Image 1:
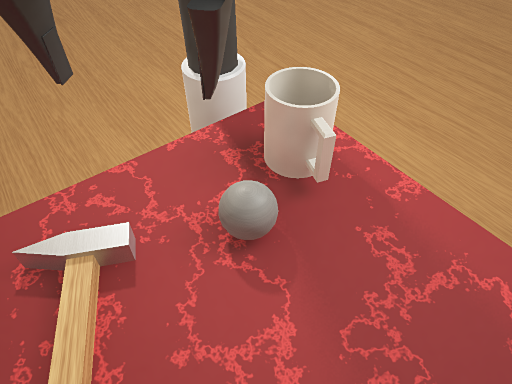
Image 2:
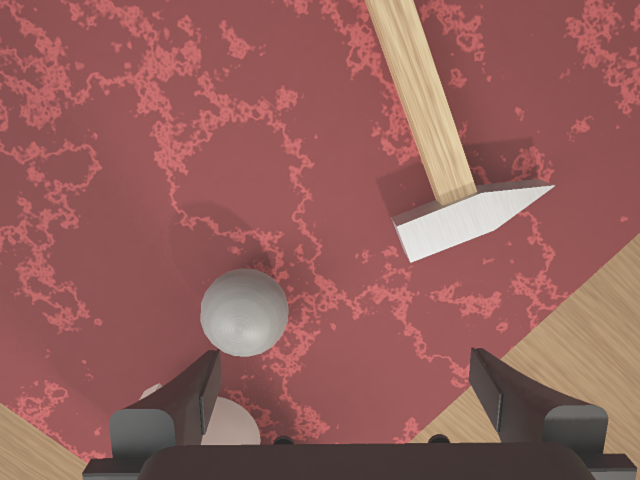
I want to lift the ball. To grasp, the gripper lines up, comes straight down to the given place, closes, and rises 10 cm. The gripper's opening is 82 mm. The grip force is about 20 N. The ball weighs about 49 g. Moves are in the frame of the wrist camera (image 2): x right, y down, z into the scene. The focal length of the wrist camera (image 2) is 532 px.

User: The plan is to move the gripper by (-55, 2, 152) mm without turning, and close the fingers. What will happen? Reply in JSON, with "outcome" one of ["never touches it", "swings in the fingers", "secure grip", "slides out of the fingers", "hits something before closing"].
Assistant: {"outcome": "secure grip"}

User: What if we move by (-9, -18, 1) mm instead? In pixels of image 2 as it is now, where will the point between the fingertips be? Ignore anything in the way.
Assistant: (317, 310)

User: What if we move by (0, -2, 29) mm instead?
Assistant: (342, 341)
